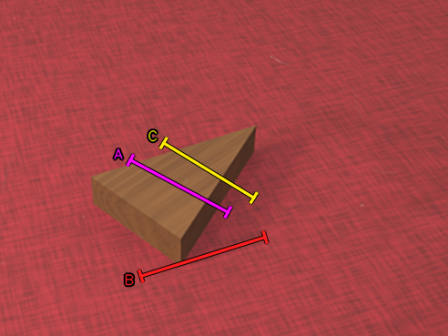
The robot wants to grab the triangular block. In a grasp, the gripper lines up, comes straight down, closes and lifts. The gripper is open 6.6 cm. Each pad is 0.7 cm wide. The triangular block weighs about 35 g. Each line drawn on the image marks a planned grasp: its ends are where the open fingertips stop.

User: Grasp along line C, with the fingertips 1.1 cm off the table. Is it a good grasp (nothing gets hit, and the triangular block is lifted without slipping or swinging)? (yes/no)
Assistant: yes
